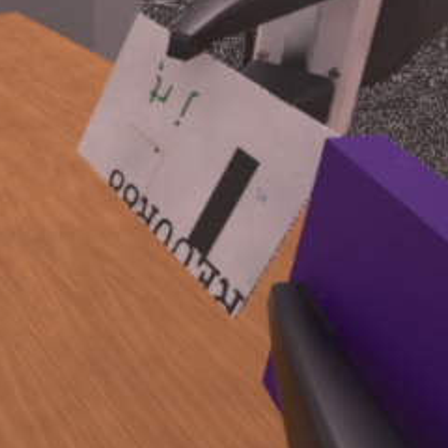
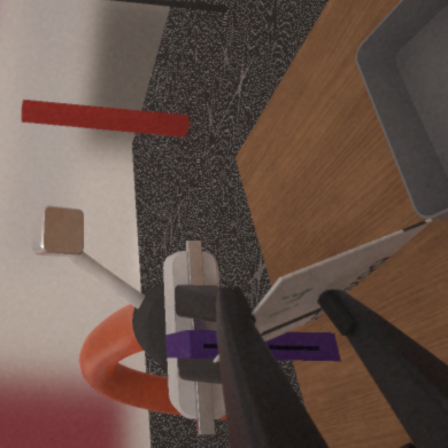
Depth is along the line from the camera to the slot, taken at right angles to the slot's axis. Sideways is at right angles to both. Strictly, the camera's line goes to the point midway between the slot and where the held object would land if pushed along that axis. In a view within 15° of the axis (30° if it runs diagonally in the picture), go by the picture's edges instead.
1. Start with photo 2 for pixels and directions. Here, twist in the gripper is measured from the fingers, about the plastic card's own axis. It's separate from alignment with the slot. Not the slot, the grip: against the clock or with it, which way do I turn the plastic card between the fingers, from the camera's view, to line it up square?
with

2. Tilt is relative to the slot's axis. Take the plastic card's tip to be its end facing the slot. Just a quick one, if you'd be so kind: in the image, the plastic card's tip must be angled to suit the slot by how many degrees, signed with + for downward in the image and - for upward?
-15°

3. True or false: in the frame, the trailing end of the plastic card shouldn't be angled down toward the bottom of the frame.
False

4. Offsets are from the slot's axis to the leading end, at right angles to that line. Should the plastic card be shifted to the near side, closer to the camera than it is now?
No

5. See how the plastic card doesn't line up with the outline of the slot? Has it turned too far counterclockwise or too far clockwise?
counterclockwise

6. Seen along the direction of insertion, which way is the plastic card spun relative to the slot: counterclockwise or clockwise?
It's spun counterclockwise.

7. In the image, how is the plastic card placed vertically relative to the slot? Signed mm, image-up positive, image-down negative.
+2.8 mm

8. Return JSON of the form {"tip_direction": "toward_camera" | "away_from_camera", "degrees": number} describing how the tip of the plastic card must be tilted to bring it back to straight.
{"tip_direction": "toward_camera", "degrees": 2}
